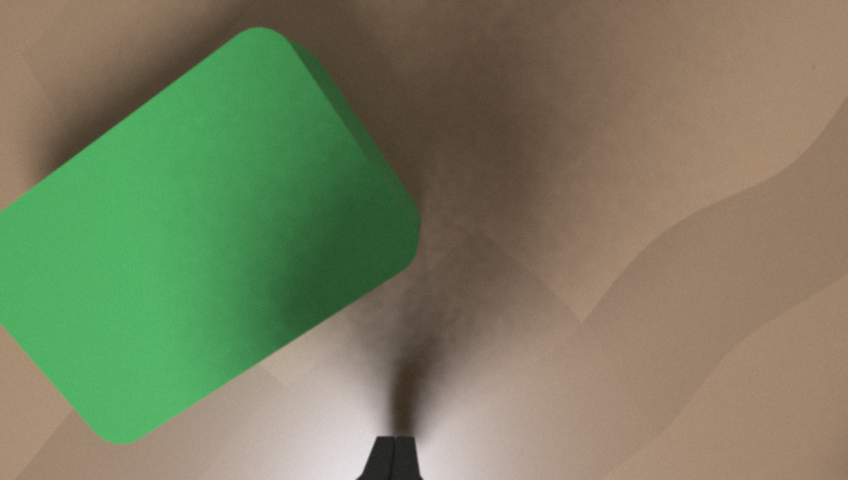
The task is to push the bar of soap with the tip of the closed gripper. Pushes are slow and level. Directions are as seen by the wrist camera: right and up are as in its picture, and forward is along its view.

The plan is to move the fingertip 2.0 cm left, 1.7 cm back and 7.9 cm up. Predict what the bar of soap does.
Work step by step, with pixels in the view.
The push goes from (395, 465) to (312, 175).
In the view, it goes mostly up.
The center of mass is at (208, 240). Projected to the push's height, it's at (214, 237).
The push's line passes right of the center of mass.
Pushing up, right of the center of mass, turns it counterclockwise.
Answer: It slides, and turns counterclockwise by about 35° (seen from above).

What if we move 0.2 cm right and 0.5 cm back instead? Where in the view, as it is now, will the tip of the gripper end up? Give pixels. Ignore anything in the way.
(403, 473)
